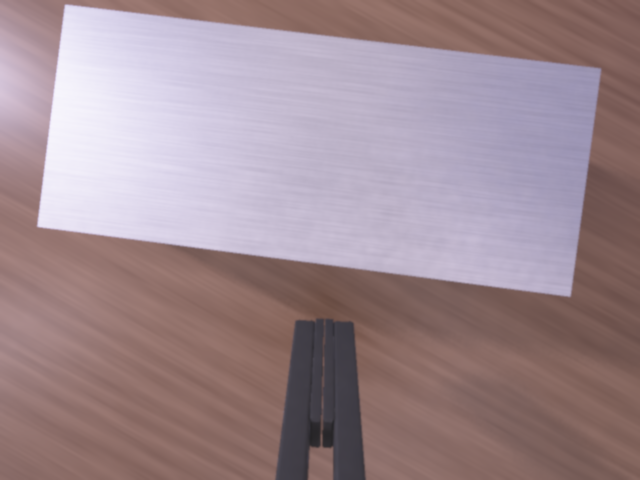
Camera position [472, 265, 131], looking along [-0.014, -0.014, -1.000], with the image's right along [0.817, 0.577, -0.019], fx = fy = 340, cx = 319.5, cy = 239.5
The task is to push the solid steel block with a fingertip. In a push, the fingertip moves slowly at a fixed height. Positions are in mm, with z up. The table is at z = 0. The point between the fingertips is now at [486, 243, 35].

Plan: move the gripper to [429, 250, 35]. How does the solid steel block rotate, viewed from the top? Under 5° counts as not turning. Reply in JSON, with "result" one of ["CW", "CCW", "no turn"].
{"result": "CW"}
